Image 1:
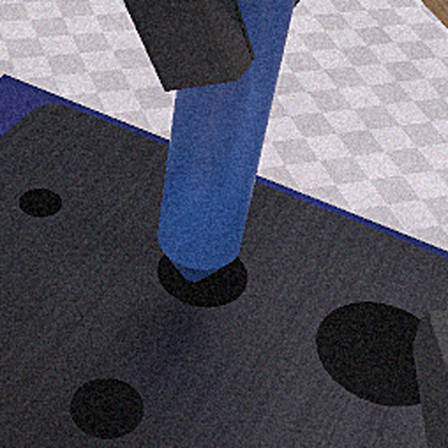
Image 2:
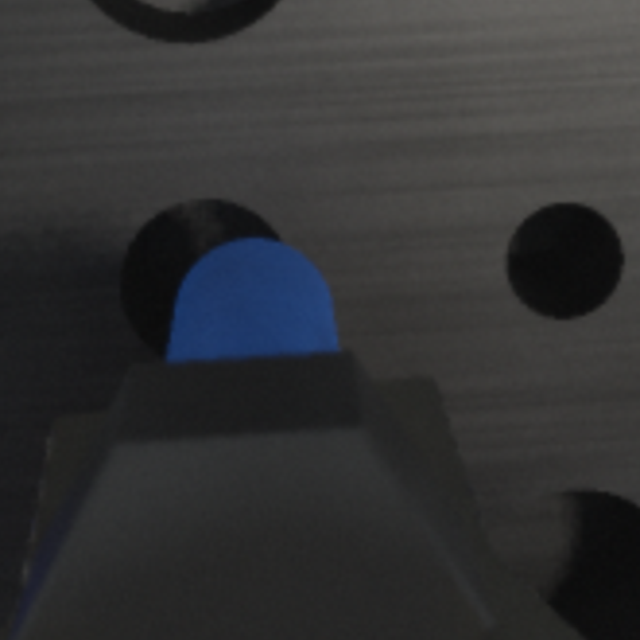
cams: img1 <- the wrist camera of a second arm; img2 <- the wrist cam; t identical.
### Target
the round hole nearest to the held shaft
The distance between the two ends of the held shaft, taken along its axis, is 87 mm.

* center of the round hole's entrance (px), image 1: (202, 273)
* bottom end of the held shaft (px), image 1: (193, 275)
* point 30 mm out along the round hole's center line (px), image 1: (223, 158)
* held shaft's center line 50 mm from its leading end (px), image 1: (231, 53)
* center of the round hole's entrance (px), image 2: (206, 284)
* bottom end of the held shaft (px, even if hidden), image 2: (254, 292)
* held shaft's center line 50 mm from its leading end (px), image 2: (253, 447)
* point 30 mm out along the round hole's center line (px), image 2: (202, 363)
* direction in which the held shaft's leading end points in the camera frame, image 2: [-0.07, -0.15, 0.99]
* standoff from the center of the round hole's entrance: 3.8 mm
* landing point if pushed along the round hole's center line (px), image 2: (253, 283)
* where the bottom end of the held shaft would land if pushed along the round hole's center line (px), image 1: (190, 288)
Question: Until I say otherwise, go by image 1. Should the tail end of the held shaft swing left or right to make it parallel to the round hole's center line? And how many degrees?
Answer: 0 degrees
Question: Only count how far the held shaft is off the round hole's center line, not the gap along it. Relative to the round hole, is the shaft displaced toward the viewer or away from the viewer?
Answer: Toward the viewer
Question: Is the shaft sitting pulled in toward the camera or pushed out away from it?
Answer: Pulled in toward the camera, 4.7 mm.
